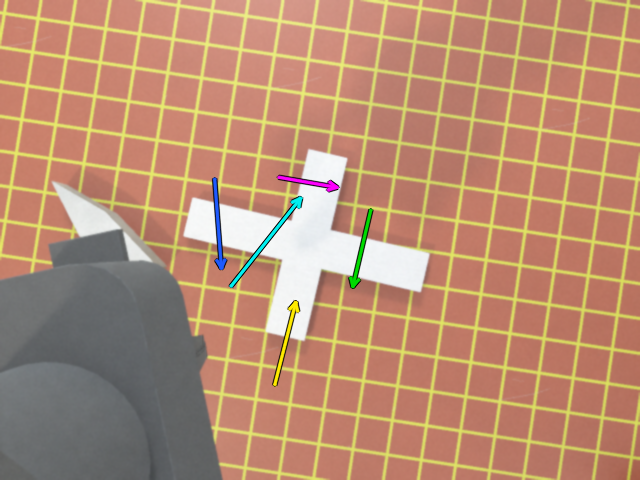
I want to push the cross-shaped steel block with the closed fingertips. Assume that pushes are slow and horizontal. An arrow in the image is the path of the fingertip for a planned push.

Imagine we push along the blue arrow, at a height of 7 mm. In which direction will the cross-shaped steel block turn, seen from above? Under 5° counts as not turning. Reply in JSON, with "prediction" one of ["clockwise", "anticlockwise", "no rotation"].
{"prediction": "anticlockwise"}
